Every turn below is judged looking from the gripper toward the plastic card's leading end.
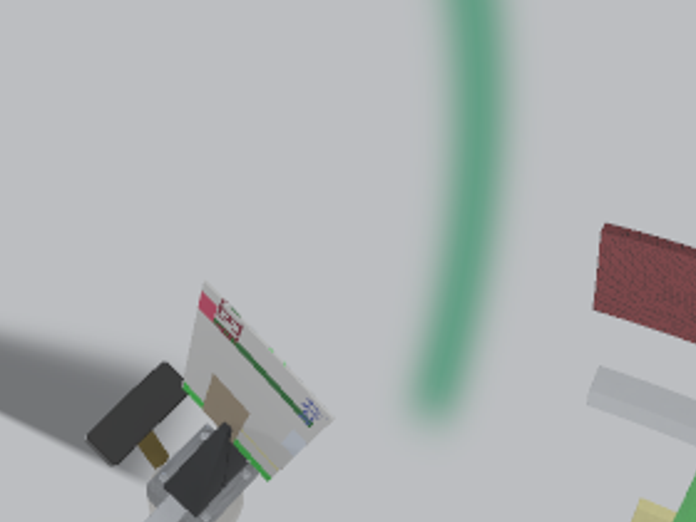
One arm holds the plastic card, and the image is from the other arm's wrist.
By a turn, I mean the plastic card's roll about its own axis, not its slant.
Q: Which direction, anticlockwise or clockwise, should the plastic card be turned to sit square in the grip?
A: clockwise
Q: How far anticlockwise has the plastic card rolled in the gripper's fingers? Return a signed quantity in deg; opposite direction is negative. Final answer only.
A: +5
